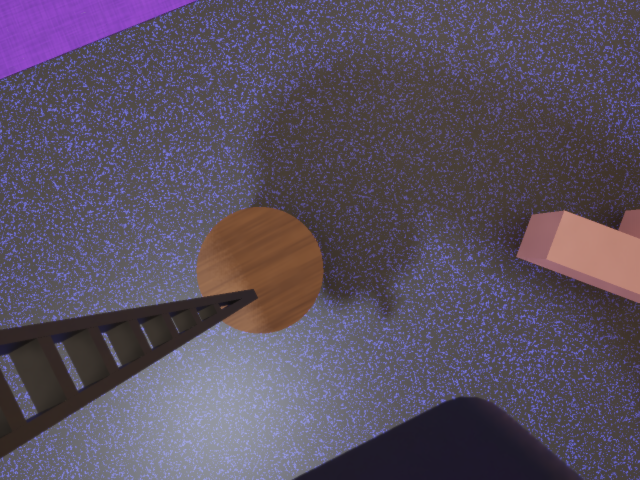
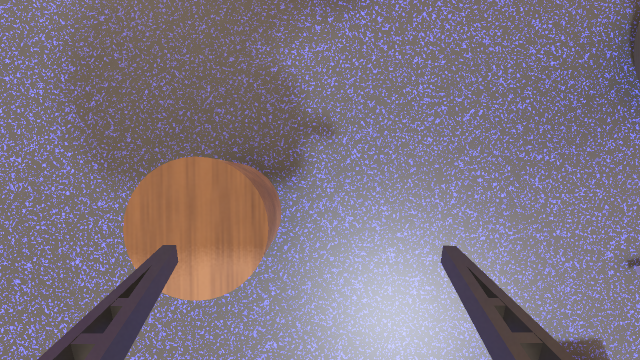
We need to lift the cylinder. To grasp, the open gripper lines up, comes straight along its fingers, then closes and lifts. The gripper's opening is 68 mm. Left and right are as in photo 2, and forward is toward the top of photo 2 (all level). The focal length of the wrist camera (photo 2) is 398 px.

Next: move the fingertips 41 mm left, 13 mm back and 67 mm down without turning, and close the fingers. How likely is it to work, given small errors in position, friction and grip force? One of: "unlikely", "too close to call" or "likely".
too close to call
